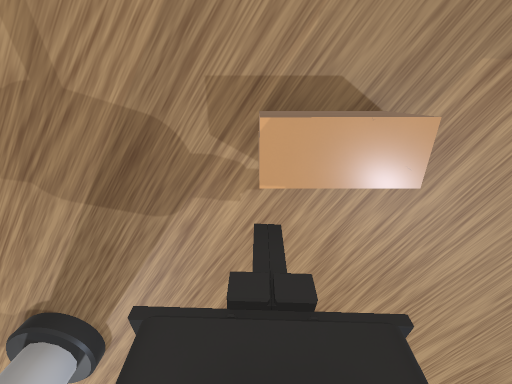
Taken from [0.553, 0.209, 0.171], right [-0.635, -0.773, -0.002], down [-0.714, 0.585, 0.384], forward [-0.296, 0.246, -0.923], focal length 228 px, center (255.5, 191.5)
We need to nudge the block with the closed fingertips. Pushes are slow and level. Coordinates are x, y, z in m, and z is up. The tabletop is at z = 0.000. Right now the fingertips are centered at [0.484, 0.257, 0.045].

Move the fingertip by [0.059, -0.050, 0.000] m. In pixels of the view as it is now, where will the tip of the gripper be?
[272, 110]

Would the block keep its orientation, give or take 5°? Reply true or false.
false

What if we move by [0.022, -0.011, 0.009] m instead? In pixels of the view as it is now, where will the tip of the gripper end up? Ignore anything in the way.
[258, 209]

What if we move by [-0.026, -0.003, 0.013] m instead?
[297, 271]
